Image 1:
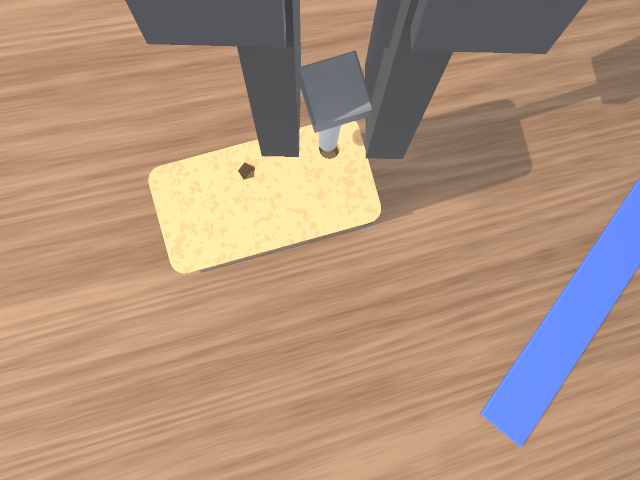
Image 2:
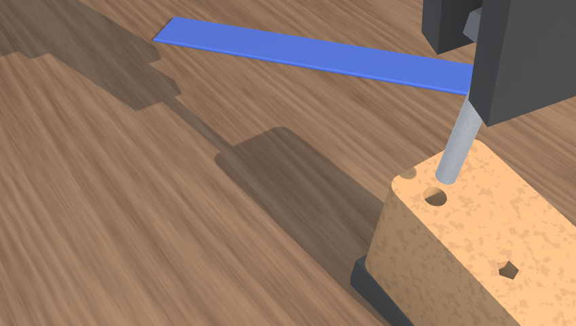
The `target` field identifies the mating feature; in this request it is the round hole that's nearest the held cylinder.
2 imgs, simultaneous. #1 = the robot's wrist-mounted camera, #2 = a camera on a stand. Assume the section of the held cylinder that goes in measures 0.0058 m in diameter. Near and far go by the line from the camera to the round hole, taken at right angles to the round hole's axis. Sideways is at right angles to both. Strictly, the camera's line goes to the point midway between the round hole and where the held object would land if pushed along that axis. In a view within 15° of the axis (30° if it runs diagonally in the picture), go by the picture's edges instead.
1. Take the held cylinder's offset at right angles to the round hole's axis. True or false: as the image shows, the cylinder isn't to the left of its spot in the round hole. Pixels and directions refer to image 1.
False

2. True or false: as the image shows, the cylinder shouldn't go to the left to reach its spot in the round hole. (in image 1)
True
